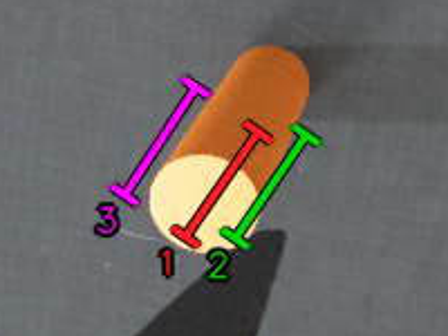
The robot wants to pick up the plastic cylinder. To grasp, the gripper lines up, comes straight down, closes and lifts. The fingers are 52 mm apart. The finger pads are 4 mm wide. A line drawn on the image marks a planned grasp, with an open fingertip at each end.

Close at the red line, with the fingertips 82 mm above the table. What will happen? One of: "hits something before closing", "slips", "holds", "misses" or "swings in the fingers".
holds
